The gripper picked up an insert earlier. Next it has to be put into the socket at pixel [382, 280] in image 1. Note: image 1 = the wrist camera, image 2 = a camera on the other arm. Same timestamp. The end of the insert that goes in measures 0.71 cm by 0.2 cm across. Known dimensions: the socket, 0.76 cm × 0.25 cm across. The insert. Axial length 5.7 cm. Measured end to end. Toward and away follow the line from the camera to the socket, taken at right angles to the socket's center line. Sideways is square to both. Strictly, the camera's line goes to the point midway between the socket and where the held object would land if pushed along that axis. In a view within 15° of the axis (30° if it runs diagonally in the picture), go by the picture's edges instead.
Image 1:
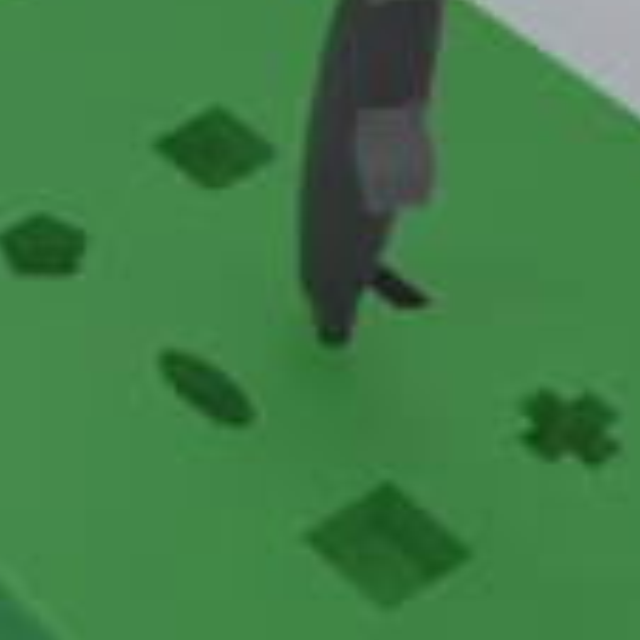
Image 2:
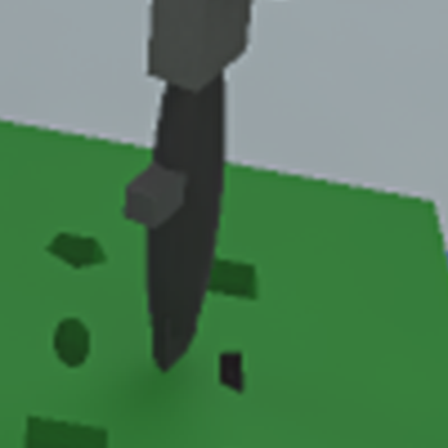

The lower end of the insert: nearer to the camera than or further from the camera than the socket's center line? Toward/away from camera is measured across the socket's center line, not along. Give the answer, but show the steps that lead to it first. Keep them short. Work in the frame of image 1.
Image 1: bottom at (322, 322), socket at (382, 280)
Image 2: bottom at (170, 359), socket at (231, 370)
Let g be the gap along the axis, d the offset away from image 1's camera, and s the offset to the right in image 1
s ≈ -3.2 mm
In image 1 it looks -3.6 mm out along the axis: 0.75 g + 0.66 d + 0.01 s = -3.6
In image 2 it looks -6.4 mm across the axis (right is positive): 0.69 d + 0.72 s = -6.4
Solving: g = 0.5 mm, d = -5.9 mm
=> nearer
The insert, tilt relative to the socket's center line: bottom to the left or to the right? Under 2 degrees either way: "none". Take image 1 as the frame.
right
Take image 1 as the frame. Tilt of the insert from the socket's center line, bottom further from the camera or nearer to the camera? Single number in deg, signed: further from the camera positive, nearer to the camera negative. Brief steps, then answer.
If it were straight, the insert would be seen about 47° from end-on
It's seen about 38° from end-on
Its back end leans 47 - 38 = 9° nearer to the camera, so its bottom points further from the camera
=> 9
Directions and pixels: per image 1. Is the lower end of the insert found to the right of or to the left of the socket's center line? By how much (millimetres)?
left, 3.2 mm
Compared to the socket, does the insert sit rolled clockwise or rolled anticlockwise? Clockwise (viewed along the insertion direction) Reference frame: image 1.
clockwise
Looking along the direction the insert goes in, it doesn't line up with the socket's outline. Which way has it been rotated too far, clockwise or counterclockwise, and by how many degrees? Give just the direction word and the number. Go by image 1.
clockwise 31
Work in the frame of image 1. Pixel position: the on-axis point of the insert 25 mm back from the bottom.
(378, 58)
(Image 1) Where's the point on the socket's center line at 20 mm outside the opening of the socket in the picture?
(461, 41)
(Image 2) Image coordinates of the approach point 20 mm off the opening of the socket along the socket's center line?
(284, 207)
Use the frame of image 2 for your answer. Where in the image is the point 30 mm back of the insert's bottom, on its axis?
(193, 103)
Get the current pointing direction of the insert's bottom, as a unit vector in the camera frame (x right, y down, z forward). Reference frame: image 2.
[0.00, 0.70, 0.72]
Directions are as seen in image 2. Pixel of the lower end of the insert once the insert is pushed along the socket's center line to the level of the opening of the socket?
(169, 362)
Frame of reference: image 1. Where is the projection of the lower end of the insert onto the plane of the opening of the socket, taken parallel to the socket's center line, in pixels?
(321, 326)
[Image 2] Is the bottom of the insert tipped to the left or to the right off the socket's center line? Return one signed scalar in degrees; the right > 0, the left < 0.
9
